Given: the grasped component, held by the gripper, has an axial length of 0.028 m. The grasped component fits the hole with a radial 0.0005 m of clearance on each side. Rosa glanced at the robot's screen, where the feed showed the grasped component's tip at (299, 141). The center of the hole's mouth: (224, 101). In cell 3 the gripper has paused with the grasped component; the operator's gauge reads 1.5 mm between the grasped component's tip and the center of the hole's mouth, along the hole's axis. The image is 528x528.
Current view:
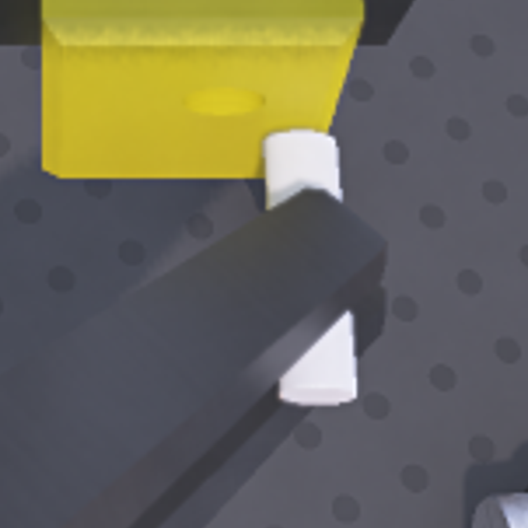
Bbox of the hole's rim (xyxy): [181, 88, 266, 114]
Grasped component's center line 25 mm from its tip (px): (316, 367)
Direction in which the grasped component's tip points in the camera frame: [0.00, -0.89, 0.47]
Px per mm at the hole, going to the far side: 4.6
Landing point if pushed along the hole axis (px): (299, 128)
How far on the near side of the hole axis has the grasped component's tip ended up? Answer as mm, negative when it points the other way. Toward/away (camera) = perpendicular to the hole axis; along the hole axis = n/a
-7.0
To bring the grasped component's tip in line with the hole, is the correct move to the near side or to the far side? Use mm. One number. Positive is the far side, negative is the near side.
-7.0
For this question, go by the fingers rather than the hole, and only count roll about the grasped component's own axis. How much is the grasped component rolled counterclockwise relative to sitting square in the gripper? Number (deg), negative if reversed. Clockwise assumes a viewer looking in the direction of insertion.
-14
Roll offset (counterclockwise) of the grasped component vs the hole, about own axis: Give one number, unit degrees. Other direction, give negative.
-5
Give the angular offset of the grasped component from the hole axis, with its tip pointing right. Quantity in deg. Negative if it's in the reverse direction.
0
